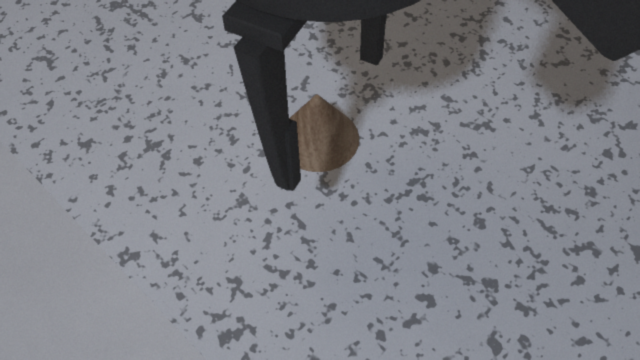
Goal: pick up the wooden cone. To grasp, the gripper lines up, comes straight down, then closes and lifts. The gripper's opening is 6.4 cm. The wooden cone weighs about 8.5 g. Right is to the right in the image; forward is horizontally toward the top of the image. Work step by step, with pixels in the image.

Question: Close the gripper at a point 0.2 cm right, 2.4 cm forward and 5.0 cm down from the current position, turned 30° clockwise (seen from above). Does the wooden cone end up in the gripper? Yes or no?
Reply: Open fingertips: (277, 175) and (391, 118)
Their height above the table: 1.0 cm
Way in: clear.
The fingers overlap it by 0.2 cm from their tips.
They meet a corner or a slope.
That's too steep for friction to hold.
Answer: No
